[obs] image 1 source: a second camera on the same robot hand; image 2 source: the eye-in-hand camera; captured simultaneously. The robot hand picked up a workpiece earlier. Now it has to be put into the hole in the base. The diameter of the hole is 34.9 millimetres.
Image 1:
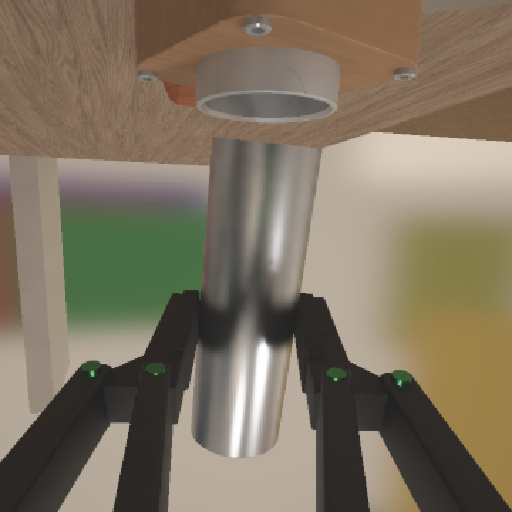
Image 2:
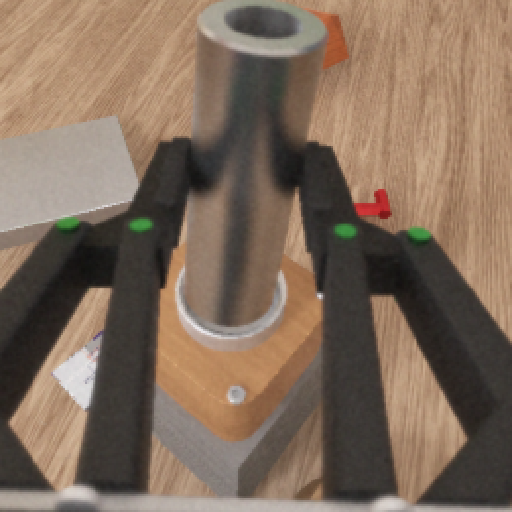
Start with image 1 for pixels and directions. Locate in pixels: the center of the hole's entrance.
(266, 109)
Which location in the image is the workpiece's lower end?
(267, 142)
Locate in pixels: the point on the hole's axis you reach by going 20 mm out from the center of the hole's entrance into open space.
(263, 183)
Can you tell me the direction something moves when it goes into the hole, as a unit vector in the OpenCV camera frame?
[0.03, -0.97, -0.24]
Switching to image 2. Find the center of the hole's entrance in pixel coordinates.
(231, 287)
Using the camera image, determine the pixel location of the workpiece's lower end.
(229, 289)
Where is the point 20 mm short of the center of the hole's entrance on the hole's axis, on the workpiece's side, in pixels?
(231, 254)
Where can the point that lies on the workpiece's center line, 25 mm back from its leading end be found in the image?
(236, 236)
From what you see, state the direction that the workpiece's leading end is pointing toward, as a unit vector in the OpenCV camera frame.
[-0.09, 0.76, 0.64]
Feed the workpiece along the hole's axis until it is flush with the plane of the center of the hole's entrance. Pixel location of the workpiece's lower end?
(229, 304)
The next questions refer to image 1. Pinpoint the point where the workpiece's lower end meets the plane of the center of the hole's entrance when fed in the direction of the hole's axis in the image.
(268, 104)
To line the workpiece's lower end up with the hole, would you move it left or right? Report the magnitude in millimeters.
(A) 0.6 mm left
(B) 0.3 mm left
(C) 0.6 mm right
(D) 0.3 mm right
A
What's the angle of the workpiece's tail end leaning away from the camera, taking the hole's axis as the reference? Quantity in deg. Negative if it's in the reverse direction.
8
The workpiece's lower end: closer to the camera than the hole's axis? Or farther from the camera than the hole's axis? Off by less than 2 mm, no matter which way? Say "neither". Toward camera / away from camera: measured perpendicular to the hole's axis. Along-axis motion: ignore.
Closer
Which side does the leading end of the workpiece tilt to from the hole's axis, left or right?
Right
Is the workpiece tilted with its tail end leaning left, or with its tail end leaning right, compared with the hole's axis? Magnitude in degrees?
5 deg left
